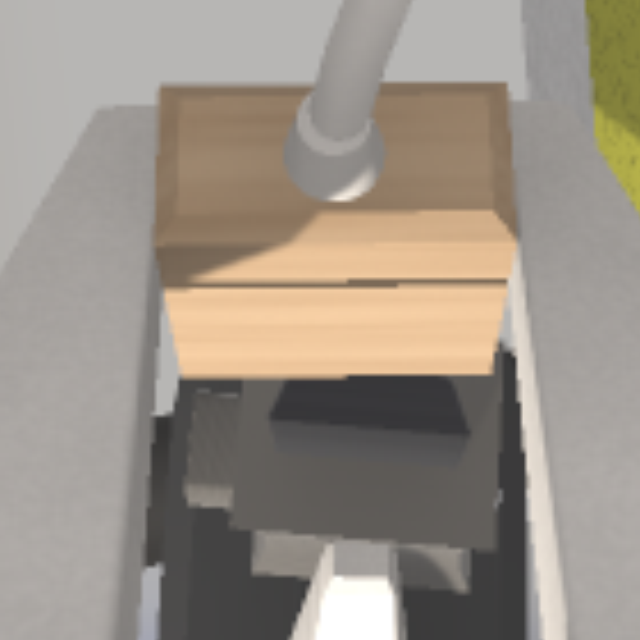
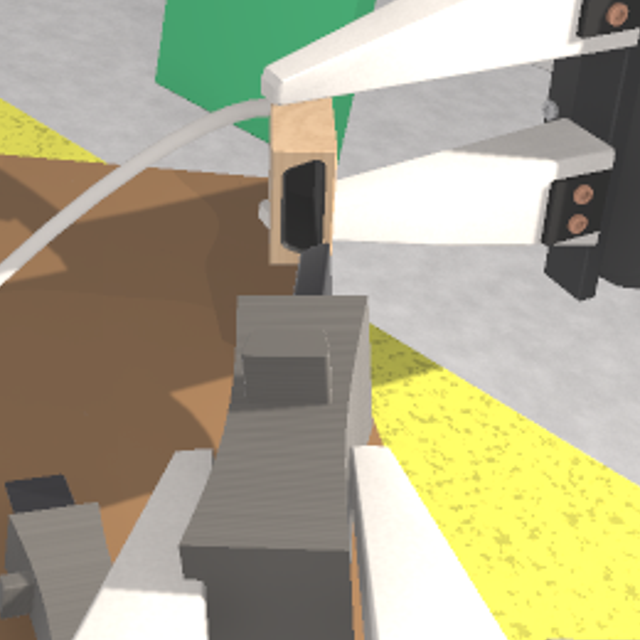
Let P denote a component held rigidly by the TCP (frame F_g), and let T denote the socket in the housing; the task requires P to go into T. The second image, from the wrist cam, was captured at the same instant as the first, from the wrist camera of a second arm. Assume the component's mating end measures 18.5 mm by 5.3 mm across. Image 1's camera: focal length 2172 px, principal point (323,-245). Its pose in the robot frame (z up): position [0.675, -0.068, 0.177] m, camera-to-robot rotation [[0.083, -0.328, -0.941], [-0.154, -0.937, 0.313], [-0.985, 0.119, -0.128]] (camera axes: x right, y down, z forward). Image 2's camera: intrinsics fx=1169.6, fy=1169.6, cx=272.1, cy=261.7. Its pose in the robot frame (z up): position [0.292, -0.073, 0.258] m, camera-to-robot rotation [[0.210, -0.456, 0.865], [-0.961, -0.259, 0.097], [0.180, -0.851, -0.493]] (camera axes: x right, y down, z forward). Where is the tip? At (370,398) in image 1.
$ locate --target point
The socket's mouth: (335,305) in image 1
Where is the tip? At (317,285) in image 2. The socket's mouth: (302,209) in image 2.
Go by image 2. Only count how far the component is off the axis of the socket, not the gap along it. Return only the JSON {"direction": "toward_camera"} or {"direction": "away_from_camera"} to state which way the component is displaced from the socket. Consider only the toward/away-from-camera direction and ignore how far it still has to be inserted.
{"direction": "away_from_camera"}
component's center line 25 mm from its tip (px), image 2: (305,374)
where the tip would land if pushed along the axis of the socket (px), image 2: (313,224)
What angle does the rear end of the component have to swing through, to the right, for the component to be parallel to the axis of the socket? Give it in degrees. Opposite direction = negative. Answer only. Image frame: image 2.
7
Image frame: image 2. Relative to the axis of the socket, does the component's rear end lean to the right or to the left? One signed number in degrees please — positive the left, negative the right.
7
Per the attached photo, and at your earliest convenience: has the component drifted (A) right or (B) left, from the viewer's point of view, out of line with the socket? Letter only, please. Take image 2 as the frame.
A
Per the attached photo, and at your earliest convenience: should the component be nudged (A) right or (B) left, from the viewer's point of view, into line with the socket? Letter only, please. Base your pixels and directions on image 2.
B
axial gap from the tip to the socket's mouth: 20.6 mm
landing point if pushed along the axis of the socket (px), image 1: (373,329)
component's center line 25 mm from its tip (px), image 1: (368,437)
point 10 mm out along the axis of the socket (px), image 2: (304,237)
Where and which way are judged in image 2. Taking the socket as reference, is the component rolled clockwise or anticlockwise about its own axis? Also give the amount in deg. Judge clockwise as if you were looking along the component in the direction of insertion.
5° anticlockwise
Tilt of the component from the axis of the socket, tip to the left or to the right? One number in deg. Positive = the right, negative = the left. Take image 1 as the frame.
0
